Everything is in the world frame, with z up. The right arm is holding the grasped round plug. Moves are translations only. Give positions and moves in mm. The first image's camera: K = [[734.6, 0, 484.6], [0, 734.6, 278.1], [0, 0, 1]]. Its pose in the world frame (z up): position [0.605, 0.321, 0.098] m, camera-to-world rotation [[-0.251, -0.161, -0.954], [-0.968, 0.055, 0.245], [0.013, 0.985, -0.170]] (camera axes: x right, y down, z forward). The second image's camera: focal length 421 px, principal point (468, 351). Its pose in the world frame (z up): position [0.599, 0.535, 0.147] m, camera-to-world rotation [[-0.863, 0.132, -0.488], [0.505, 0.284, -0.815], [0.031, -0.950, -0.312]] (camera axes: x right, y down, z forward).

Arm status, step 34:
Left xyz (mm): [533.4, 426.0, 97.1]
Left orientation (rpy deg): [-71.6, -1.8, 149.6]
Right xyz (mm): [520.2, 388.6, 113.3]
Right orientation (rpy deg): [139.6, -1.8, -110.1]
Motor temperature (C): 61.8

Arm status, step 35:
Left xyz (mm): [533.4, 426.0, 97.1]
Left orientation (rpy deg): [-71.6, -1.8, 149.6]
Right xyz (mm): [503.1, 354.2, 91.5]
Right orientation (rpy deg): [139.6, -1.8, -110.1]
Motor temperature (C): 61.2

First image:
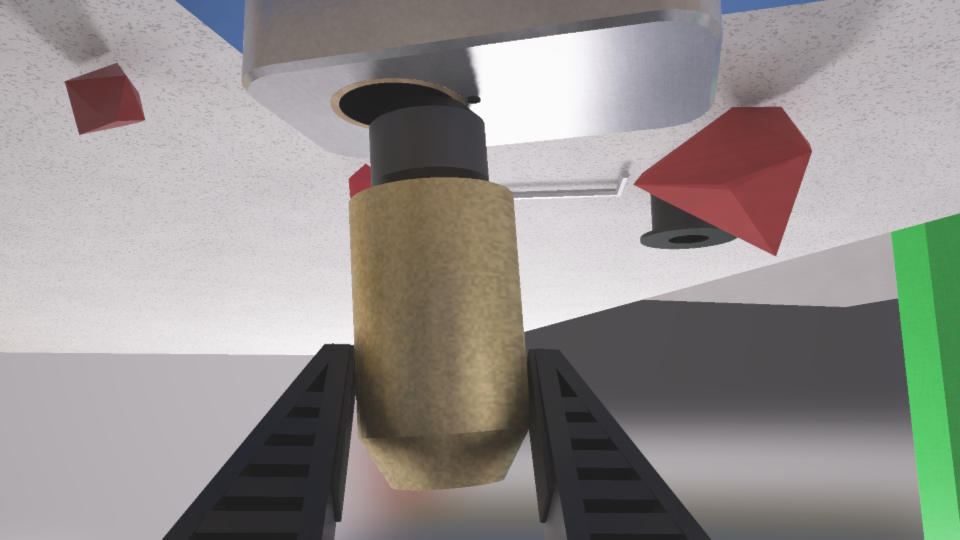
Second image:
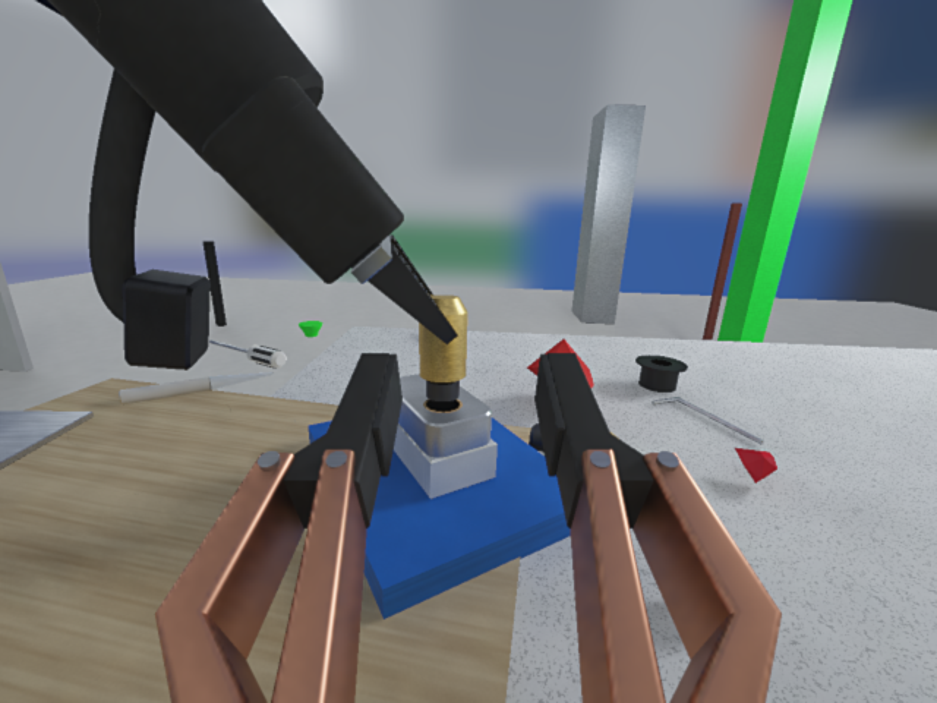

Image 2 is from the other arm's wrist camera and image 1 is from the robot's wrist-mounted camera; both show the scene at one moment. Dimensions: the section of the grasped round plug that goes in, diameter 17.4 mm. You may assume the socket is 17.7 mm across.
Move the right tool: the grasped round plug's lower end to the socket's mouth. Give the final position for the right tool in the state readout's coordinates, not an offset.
[504.8, 357.9, 91.0]

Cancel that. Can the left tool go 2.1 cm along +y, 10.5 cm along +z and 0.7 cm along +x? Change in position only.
[7.0, 21.0, 105.0]

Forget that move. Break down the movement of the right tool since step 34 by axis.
[-17.1, -34.4, -21.8]
